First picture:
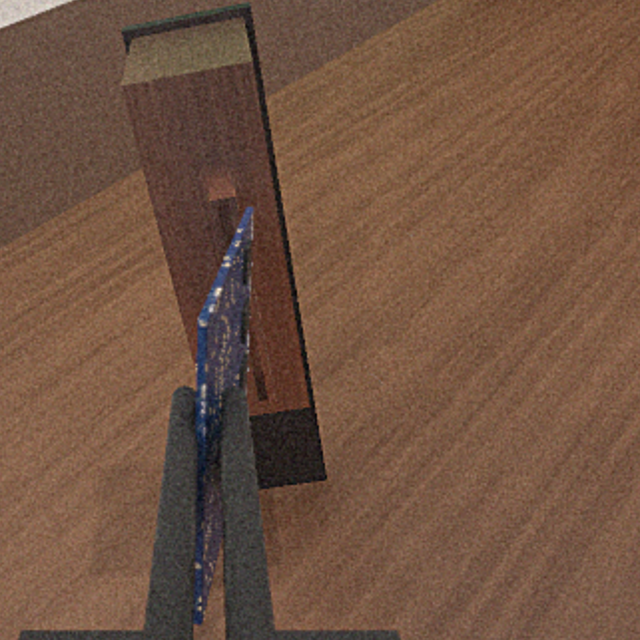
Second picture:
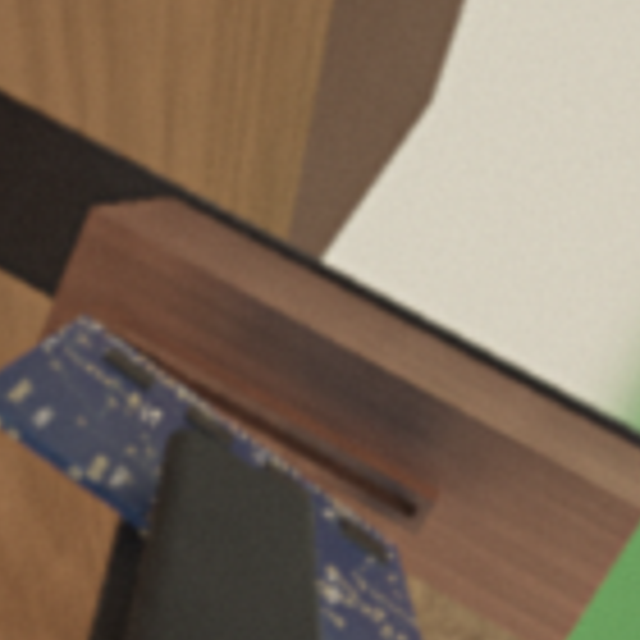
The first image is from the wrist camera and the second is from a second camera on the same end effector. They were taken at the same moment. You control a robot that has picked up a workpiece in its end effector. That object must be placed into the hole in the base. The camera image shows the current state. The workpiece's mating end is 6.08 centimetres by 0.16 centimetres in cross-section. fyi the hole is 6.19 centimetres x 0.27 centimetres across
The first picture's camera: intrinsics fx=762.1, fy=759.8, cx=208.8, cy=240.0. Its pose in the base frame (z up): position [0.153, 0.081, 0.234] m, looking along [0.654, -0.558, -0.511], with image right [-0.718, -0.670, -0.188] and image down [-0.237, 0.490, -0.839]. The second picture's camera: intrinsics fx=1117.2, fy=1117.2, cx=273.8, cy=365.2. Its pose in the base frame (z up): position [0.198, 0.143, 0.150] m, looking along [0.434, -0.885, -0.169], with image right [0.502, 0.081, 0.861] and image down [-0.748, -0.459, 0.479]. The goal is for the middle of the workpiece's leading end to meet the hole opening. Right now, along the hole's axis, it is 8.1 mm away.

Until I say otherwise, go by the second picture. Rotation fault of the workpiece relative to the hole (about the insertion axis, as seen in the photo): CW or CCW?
CW
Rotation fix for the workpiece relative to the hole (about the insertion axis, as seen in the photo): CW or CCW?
CCW
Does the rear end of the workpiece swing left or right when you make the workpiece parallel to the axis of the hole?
left
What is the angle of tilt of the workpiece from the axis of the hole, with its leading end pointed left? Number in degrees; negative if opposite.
16
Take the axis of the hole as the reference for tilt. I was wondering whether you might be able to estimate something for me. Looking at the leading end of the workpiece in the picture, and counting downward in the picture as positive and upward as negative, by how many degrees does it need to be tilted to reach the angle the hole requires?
-2°
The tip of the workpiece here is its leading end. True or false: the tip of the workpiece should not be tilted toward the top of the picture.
False
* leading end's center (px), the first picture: x=246, y=326
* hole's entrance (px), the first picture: x=245, y=311
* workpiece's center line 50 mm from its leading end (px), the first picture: x=211, y=446
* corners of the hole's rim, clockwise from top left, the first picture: x=217, y=206, x=228, y=204, x=268, y=399, x=258, y=401
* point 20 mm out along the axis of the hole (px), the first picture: x=249, y=362
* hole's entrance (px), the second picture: x=248, y=418
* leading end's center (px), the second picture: x=239, y=435
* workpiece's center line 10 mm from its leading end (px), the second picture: x=236, y=450
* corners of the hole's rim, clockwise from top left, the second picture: x=93, y=321, x=419, y=506, x=412, y=520, x=87, y=335
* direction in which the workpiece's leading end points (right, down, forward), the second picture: [0.02, -0.17, 0.99]
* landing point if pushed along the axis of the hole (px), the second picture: x=255, y=422
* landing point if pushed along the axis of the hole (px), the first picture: x=244, y=306
